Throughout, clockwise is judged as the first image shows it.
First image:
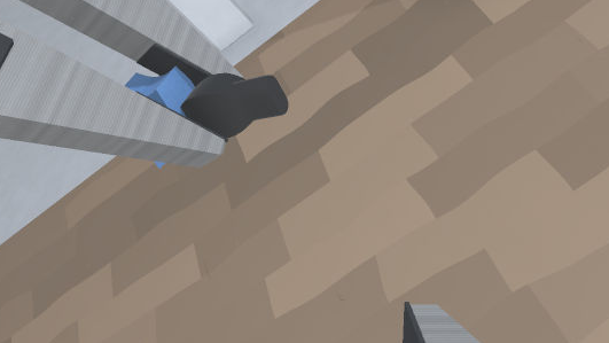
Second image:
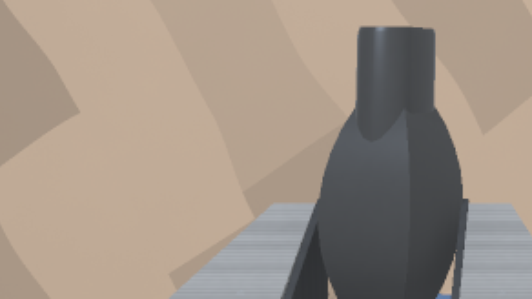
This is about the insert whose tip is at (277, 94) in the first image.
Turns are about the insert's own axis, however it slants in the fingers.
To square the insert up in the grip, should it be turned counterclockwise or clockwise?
Counterclockwise
